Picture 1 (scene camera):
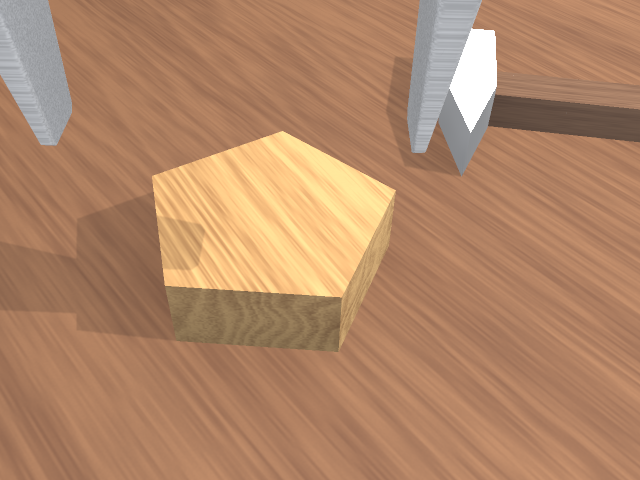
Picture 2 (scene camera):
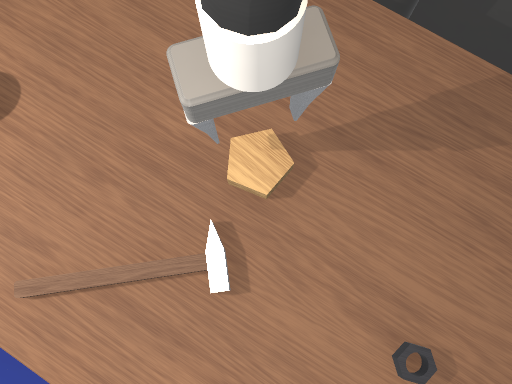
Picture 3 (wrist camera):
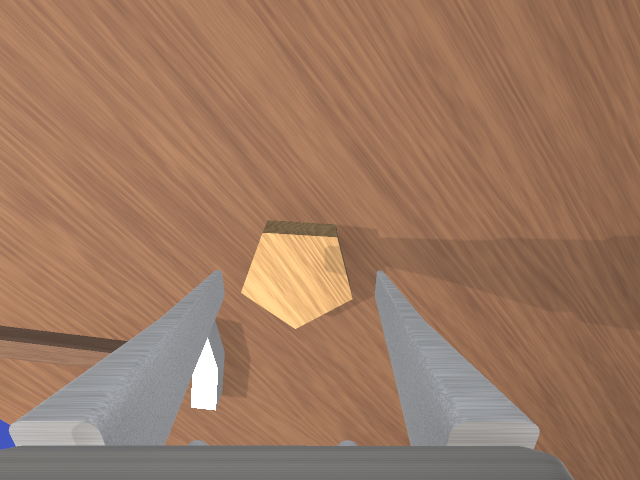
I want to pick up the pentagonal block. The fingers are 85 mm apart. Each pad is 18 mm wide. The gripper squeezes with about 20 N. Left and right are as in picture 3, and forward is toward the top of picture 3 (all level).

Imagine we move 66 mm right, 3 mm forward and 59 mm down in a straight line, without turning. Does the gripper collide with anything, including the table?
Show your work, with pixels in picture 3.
Path of the gripper's tip: (299, 283) to (394, 237)
Height above the table: 75 mm to 15 mm
After 74 mm, a finger hits the pentagonal block at (317, 252).
Answer: Yes.
